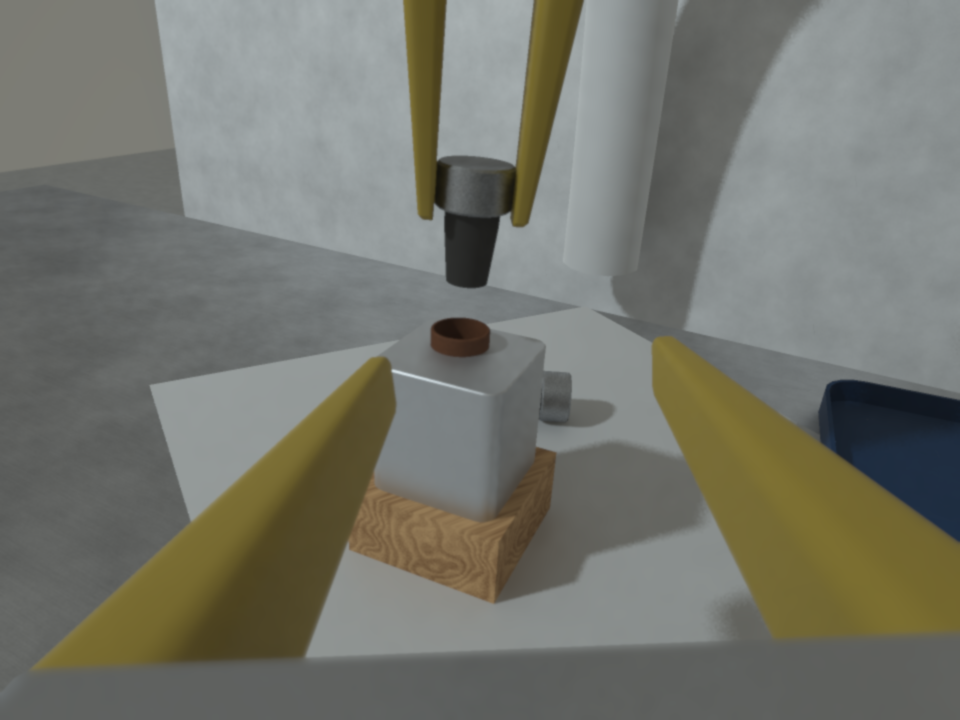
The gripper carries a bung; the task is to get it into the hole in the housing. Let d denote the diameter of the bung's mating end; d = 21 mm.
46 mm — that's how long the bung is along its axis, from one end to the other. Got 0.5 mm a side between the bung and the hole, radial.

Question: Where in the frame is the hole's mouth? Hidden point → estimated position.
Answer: (460,328)

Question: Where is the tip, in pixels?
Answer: (466,281)

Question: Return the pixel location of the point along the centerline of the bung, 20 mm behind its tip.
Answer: (470,231)

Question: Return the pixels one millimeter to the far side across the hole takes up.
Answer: 1.0

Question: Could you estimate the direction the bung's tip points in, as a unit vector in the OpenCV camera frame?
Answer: [-0.09, 0.90, 0.43]

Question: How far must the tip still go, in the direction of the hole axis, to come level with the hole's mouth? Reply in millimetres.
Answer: 20 mm

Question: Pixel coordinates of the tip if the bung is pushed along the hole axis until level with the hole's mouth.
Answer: (464,328)

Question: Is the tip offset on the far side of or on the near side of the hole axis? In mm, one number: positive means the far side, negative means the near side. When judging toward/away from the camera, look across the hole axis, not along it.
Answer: 0

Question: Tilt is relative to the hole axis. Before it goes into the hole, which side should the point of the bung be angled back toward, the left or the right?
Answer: It should be angled back toward the right.

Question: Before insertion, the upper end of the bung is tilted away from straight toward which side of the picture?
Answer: Right

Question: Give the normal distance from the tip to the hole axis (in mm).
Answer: 2
